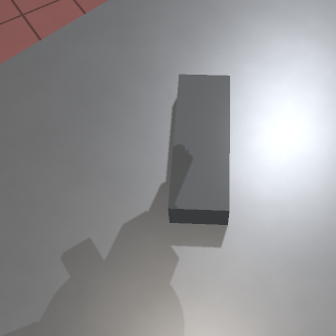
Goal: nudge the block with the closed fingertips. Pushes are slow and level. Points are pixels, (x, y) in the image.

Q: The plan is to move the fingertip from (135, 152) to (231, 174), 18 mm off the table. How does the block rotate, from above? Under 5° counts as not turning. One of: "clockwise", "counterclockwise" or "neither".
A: counterclockwise
